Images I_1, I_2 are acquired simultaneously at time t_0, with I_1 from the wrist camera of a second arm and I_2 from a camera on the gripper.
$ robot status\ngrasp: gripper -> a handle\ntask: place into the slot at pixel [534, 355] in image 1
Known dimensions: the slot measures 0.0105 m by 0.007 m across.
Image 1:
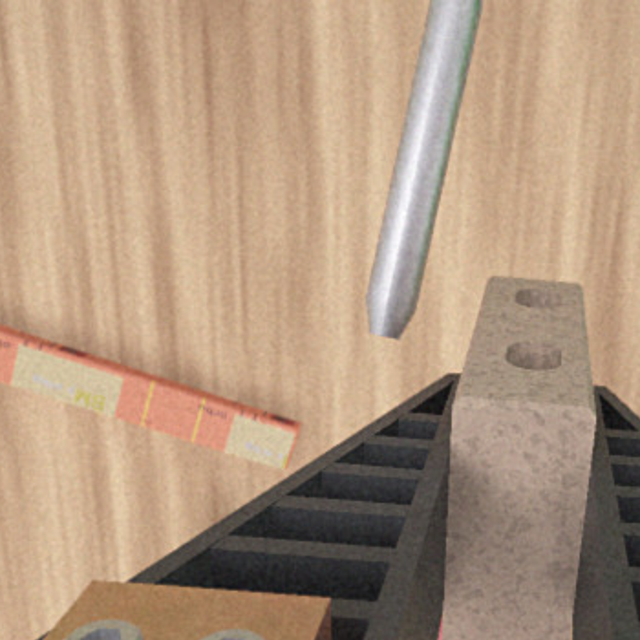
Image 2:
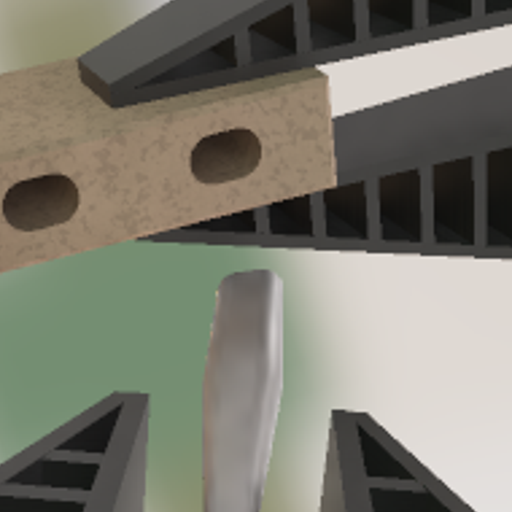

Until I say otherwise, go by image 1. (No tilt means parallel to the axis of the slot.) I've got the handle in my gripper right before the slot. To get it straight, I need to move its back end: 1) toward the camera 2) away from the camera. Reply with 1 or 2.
1
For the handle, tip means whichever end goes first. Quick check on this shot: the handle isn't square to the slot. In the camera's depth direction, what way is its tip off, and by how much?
Toward the camera, 21°
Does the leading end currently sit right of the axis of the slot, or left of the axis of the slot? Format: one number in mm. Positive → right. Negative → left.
-18.7
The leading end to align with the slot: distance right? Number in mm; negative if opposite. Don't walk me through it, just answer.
18.7
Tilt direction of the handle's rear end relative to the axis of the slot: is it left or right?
Right
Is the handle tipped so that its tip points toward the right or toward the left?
Its tip points toward the left.
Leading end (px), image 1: [384, 336]
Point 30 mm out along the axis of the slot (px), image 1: [555, 100]
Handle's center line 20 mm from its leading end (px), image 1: [419, 175]
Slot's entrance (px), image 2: [226, 156]
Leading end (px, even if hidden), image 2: [251, 282]
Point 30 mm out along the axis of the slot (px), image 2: [311, 228]
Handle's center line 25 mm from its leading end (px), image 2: [246, 340]
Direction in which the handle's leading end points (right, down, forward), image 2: [0.05, -0.46, 0.89]
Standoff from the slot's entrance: 1.2 mm
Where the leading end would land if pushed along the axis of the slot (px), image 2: [248, 279]
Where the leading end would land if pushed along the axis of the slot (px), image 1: [384, 345]
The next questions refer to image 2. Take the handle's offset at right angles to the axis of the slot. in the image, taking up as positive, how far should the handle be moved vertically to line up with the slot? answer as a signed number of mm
+18.3 mm
